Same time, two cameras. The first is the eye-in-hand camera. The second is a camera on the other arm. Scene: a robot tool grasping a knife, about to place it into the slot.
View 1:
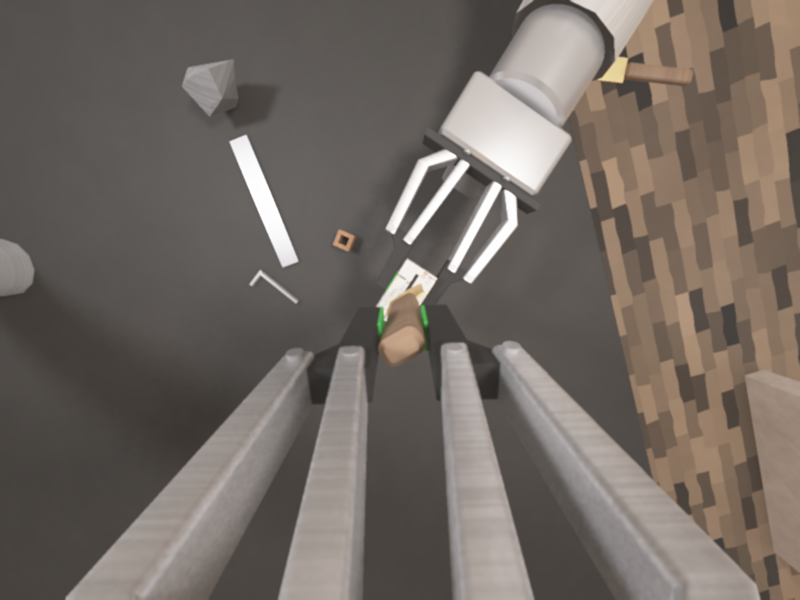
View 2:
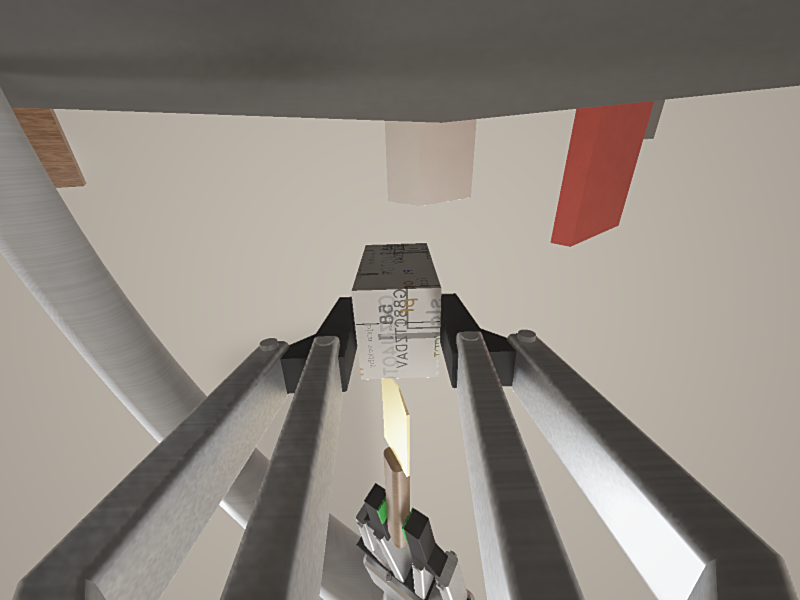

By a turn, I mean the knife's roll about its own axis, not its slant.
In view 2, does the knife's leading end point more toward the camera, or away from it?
toward

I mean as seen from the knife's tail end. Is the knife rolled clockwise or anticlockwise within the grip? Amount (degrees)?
29° anticlockwise

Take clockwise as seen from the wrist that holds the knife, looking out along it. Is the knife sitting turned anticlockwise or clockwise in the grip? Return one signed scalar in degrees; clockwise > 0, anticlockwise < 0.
-29
